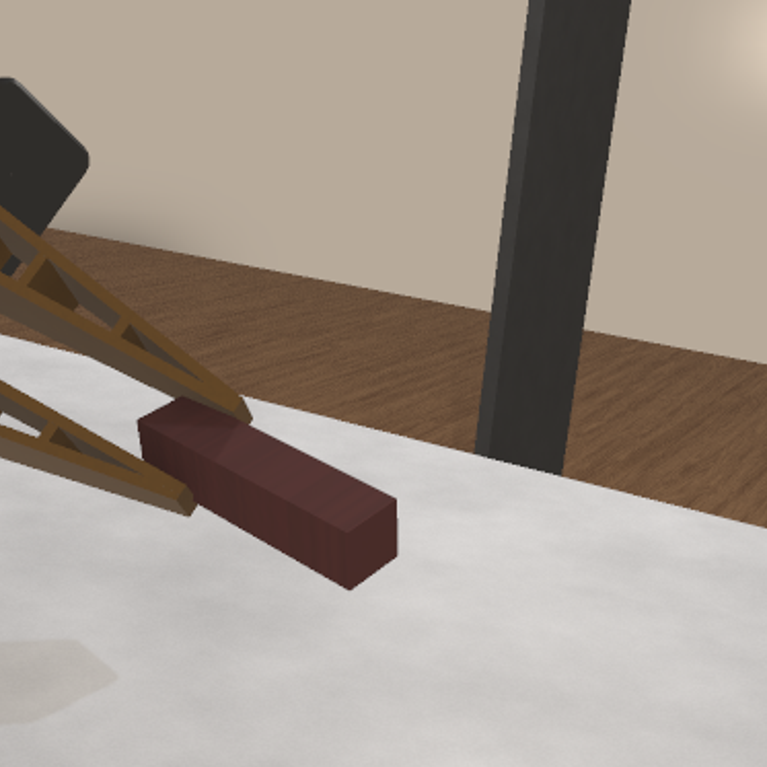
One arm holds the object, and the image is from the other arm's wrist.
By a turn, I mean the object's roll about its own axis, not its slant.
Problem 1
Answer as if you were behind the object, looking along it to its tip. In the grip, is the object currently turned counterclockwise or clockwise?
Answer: Counterclockwise
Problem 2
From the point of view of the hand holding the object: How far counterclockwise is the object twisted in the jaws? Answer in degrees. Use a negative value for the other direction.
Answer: 32
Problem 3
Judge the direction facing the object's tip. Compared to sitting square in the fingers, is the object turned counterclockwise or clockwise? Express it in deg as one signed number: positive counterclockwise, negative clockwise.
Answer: -32
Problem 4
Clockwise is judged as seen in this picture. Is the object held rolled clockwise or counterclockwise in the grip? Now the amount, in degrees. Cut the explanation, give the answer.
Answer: 32 deg clockwise
